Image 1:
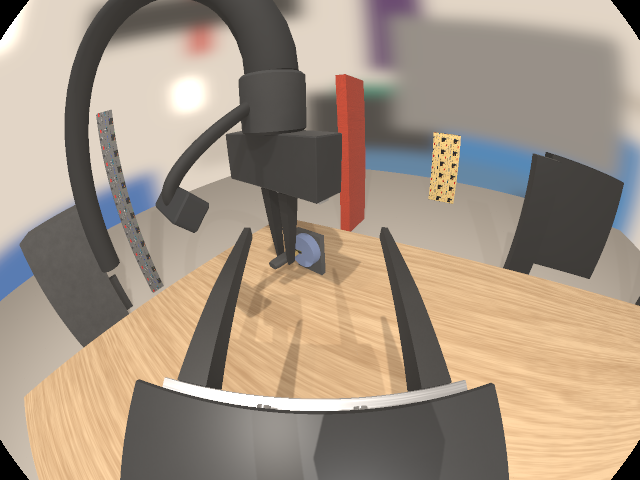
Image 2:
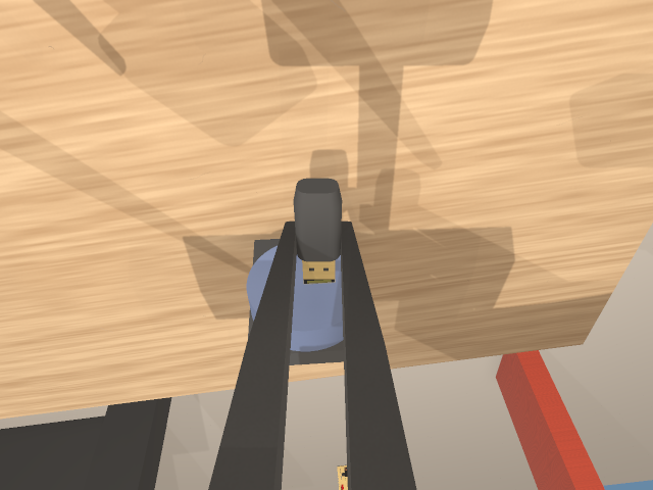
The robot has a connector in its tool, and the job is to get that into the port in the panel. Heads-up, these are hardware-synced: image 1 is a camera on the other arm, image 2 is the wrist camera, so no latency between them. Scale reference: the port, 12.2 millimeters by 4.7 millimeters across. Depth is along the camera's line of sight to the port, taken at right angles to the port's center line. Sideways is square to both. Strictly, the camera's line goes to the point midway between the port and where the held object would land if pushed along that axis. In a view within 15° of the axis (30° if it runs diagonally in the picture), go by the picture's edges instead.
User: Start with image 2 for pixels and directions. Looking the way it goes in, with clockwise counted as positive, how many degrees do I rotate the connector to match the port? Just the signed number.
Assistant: -4
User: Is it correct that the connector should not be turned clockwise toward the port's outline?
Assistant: Yes
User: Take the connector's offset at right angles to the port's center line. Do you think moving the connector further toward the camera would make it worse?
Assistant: Yes
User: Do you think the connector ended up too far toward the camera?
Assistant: Yes
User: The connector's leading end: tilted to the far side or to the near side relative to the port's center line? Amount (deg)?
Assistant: 0 degrees
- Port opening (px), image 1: (298, 251)
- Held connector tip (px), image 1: (295, 251)
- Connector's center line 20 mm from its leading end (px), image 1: (284, 257)
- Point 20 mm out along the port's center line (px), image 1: (288, 258)
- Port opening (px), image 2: (319, 278)
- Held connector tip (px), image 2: (319, 275)
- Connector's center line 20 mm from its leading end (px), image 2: (318, 237)
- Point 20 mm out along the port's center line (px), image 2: (318, 242)
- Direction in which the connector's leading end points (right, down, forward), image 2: [0.00, 0.70, 0.71]
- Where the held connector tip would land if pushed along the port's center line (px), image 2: (319, 285)
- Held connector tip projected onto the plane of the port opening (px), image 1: (298, 249)
